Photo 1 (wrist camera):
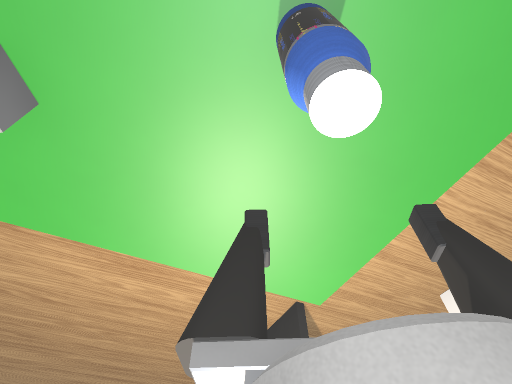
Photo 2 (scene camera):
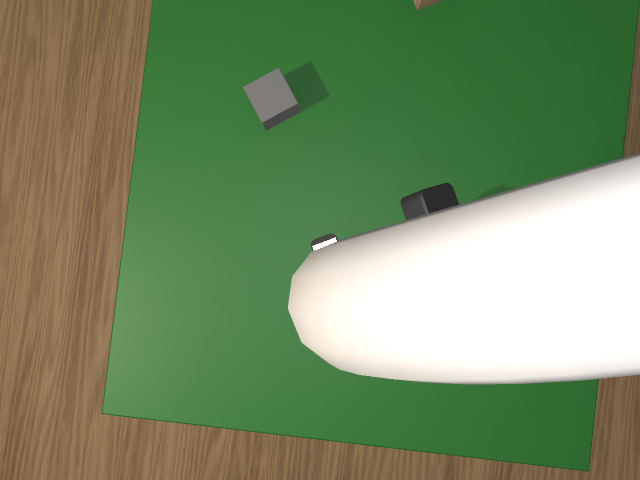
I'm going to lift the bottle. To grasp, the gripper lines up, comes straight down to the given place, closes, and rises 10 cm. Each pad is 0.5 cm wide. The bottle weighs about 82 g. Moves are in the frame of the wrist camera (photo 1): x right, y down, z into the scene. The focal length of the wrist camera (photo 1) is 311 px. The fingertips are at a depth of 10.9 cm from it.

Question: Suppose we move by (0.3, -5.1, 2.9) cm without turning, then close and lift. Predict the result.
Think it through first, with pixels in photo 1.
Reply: Open fingertips: (272, 96) and (384, 93)
Their height above the table: 9.0 cm
Way in: clear.
The fingers overlap it by 1.9 cm from their tips.
Width at the pads: 2.8 cm
Once gripped, the pads press on it head-on.
Weight: about 82 g
Center of mass: (318, 59), 0.3 cm horizontally from the middle of where it's gripped
The pads can hold that.
Answer: It's held firmly, and lifts cleanly.

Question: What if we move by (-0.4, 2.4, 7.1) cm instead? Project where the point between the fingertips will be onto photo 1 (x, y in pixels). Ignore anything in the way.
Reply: (298, 246)

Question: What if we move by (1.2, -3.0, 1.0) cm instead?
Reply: (362, 133)

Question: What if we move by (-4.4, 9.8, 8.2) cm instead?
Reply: (231, 365)
